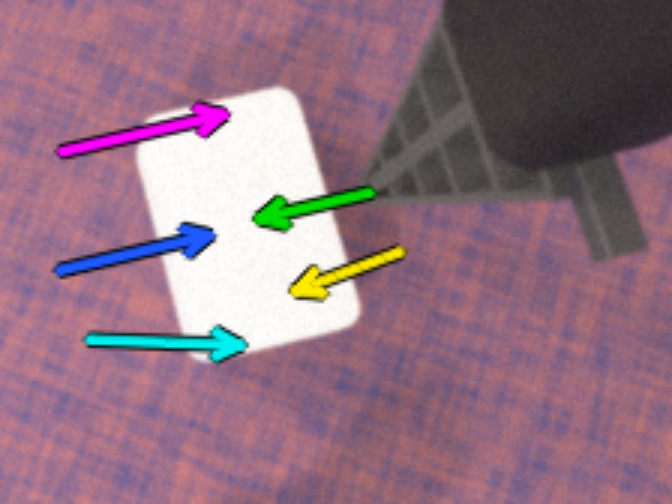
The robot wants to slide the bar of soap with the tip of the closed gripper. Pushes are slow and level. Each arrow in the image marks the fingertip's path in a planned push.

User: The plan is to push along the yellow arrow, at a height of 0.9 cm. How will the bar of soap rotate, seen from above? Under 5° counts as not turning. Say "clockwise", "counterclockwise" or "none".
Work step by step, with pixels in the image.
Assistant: The push goes from (400, 252) to (296, 290).
In the image, it goes mostly left.
The center of mass is at (241, 226).
The push's line passes below the center of mass.
Pushing left, below the center of mass, turns it clockwise.
Answer: clockwise
